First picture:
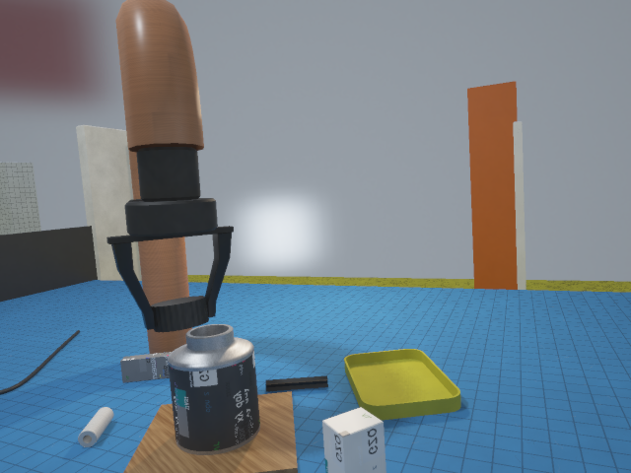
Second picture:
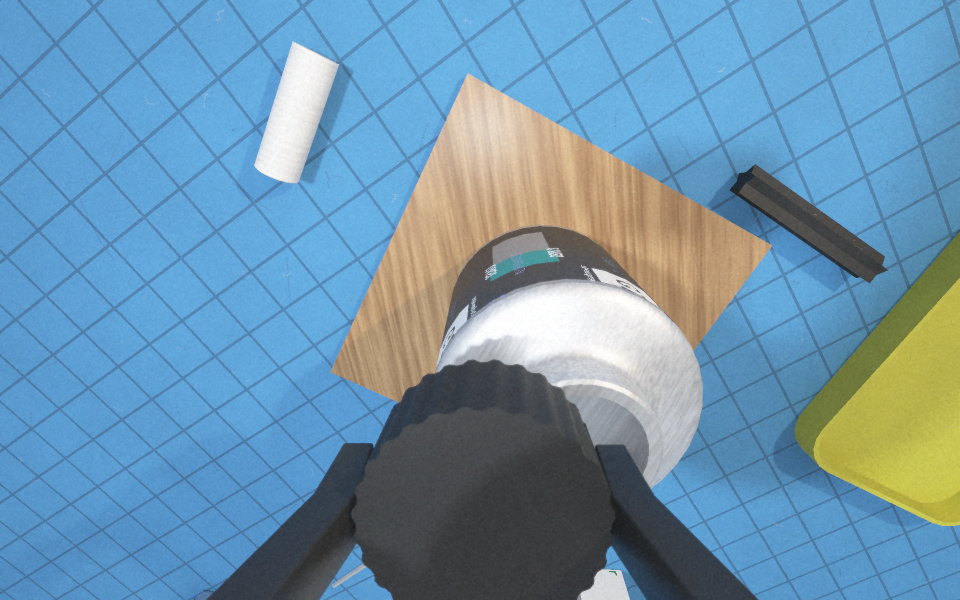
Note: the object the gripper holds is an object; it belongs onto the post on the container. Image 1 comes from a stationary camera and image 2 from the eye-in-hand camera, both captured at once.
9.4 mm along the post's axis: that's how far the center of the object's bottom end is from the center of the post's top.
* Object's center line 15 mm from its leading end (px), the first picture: (179, 310)
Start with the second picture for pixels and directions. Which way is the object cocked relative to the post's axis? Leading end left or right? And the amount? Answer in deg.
0°
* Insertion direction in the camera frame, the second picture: [0.02, -0.34, 0.94]
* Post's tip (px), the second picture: (577, 456)
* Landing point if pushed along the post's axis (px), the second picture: (485, 435)
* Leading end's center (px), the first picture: (182, 325)
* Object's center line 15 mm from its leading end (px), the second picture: (483, 496)
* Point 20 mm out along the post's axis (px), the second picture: (592, 512)
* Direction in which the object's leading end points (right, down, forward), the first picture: [0.14, 0.99, 0.01]
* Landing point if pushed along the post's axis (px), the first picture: (182, 334)
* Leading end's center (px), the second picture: (485, 458)
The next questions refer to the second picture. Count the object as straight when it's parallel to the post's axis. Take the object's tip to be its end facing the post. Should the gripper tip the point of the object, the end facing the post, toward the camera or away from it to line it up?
Toward the camera
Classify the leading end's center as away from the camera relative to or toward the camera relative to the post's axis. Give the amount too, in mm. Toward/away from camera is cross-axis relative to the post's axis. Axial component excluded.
10 mm toward
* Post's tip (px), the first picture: (209, 330)
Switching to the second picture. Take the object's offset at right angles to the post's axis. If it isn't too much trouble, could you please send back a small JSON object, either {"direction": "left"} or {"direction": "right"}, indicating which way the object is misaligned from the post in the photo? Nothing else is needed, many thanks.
{"direction": "left"}
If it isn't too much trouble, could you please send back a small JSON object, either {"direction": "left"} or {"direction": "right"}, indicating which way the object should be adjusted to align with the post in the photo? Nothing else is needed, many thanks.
{"direction": "right"}
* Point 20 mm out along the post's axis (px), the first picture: (207, 311)
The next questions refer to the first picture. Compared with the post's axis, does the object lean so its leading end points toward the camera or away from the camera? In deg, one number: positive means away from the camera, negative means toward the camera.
-5
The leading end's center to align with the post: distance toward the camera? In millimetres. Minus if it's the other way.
-1
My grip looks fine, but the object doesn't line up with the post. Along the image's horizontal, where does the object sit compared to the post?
To the left of it.
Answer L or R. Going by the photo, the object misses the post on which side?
L
